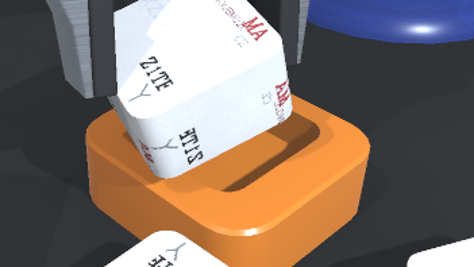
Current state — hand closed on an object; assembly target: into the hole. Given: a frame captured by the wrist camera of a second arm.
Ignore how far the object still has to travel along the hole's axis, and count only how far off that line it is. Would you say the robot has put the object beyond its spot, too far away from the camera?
No
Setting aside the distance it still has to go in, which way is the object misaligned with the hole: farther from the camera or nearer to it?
Nearer
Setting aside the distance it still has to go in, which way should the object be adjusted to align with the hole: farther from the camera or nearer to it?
Farther
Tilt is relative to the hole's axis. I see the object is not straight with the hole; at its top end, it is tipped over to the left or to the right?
It is tipped to the left.
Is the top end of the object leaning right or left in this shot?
Left.
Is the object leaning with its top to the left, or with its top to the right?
Top to the left
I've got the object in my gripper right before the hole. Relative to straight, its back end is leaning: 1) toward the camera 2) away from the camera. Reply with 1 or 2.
1
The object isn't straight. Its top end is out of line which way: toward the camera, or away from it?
toward
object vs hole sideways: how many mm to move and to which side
7.5 mm, right
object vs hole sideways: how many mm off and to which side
7.5 mm, left
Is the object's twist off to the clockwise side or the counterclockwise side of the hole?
clockwise
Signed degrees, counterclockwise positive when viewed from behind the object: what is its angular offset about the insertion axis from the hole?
-21
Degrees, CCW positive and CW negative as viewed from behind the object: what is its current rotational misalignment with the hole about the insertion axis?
-21°
